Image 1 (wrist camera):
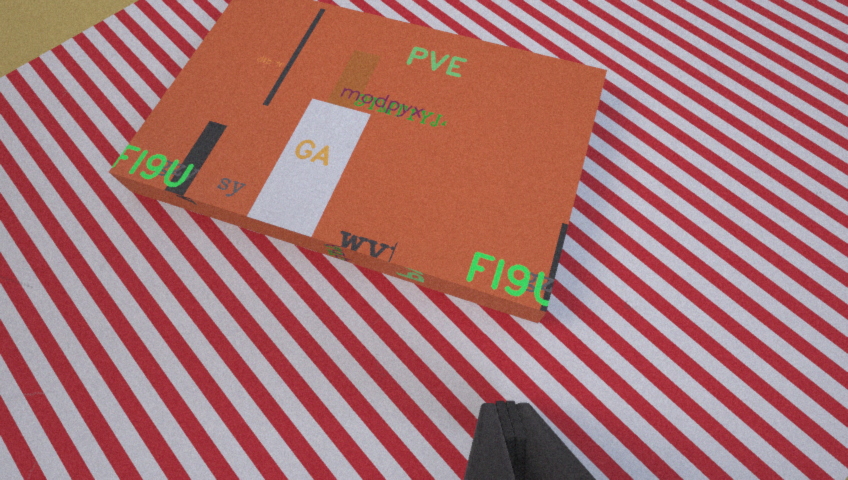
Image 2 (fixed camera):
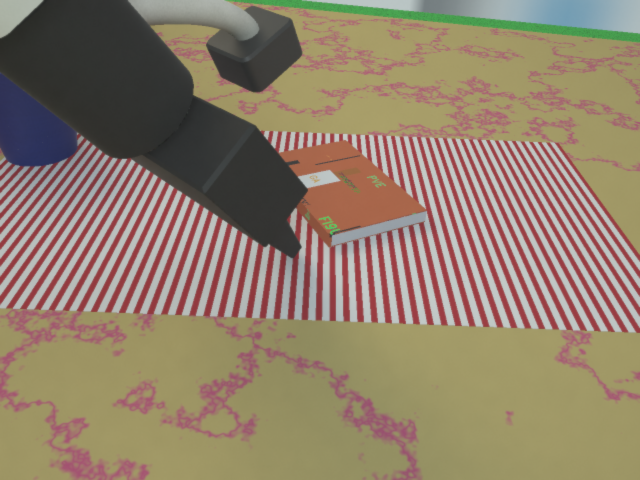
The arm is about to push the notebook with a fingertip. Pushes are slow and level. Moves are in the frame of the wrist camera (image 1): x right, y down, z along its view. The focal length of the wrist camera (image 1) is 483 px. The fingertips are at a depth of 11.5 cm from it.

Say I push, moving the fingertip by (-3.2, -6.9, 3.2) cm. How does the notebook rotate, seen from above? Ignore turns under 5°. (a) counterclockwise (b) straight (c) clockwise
a

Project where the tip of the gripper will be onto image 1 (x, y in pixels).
(381, 153)

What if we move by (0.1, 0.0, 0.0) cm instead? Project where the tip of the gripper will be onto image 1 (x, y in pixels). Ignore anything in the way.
(509, 420)
